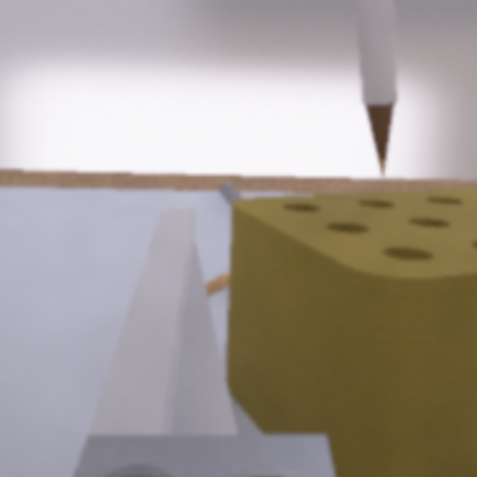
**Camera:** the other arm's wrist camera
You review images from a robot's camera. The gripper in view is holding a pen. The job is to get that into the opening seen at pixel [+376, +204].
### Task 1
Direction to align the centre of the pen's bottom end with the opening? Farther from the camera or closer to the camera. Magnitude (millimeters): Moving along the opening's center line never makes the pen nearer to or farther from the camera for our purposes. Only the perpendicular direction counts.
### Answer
Can't tell exactly from this view: probably between 5.0 mm farther and 20.0 mm farther. I'd look again from closer, or from another side.

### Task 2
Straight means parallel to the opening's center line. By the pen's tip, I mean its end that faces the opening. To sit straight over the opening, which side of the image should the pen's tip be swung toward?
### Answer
Left

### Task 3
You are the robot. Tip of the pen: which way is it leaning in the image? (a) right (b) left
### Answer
a

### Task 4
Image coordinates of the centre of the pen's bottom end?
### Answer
[382, 175]

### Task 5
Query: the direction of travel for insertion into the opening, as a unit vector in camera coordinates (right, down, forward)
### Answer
[-0.03, 0.99, 0.16]

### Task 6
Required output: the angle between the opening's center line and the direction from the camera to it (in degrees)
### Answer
79

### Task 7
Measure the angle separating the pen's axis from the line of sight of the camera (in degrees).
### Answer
85

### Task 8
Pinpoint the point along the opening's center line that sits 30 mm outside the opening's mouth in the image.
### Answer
[384, 89]

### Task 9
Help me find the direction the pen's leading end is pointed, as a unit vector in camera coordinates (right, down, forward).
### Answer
[0.06, 1.00, 0.07]

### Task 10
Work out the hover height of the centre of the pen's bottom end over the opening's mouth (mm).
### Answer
9.1

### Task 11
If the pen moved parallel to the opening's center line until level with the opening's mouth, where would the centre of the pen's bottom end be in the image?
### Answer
[380, 211]

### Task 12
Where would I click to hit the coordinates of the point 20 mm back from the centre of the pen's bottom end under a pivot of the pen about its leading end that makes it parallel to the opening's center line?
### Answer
[388, 94]

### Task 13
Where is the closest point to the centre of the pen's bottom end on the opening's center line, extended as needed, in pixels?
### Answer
[378, 169]
